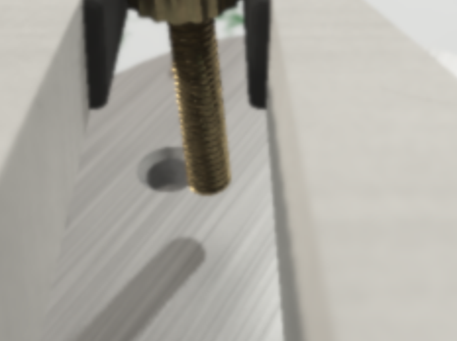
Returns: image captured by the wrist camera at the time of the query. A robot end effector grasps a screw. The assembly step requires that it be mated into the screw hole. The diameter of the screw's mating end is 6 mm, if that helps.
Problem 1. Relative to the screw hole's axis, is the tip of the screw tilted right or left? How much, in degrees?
Right, 4°
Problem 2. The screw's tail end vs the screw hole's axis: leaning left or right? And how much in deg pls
Left, 4°
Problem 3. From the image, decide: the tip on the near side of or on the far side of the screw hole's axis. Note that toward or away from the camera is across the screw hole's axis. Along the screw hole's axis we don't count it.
Near side
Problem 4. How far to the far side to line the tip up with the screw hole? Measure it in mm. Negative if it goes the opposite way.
11.4
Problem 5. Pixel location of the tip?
(209, 181)
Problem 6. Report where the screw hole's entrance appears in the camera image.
(170, 168)
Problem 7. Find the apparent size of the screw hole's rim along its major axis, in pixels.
50 px
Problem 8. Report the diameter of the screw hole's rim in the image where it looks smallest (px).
33 px
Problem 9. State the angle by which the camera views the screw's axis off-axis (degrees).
49°
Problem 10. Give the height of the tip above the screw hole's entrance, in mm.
7.1 mm
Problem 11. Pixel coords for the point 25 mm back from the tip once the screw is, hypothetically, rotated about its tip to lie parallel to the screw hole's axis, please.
(204, 19)
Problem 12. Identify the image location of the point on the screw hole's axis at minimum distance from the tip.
(167, 130)
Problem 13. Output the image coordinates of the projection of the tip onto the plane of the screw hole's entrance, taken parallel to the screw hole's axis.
(211, 221)
